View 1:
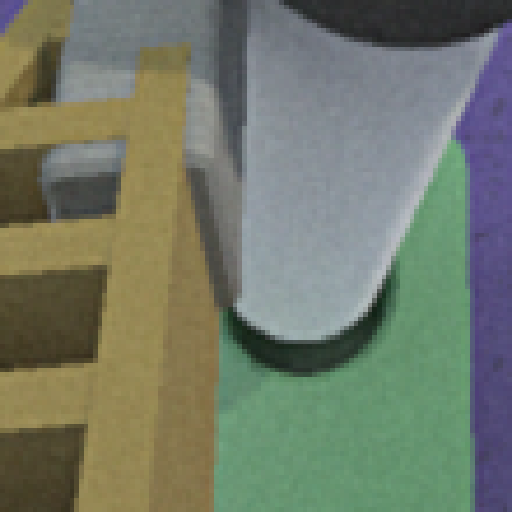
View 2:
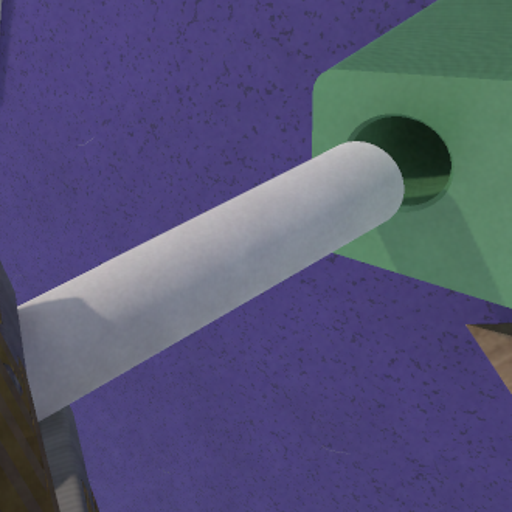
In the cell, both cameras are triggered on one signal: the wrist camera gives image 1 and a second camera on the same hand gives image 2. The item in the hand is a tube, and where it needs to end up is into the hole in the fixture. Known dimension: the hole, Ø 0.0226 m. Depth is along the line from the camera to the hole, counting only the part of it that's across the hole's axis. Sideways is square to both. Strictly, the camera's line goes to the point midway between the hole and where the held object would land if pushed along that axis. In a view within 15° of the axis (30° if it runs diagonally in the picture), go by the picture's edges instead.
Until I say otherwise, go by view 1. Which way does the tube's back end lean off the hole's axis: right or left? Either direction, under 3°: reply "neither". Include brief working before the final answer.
Tip at (301, 255)
50 mm back along its center line: (335, 128)
If it were straight, that would be at (287, 160)
The difference has a component of 47.5 px right
At about 10.45 px/mm, that's 47.5 / 10.45 = 4.5 mm
Its back end leans asin(4.5 / 50) = 5° that way, so its tip points left
Answer: Right
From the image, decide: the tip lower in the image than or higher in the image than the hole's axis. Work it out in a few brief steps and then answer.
Tip at (301, 255), hole at (303, 282)
Gap along the axis ≈ 10.1 mm
Pushed straight in, it lands at (303, 270)
Its miss has a component of 12.4 px toward the top of the picture
Scale that way ≈ 8.02 px/mm
Offset = 12.4 / 8.02 = 1.5 mm
Answer: Higher
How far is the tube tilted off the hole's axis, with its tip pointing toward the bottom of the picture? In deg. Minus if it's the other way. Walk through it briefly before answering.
Tip at (301, 255)
50 mm back along its center line: (335, 128)
If it were straight, that would be at (287, 160)
The difference has a component of 33.2 px toward the top of the picture
At about 10.45 px/mm, that's 33.2 / 10.45 = 3.2 mm
Its back end leans asin(3.2 / 50) = 4° that way, so its tip points toward the bottom of the picture
Answer: 4
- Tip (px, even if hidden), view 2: (361, 183)
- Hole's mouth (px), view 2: (394, 164)
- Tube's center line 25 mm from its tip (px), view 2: (284, 224)
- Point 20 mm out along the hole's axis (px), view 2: (341, 204)
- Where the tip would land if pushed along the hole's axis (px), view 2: (388, 163)
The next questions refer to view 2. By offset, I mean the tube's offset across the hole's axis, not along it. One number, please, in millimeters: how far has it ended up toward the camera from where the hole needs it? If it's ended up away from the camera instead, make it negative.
-1.0 mm
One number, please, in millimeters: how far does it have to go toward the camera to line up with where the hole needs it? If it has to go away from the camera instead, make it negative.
+1.0 mm
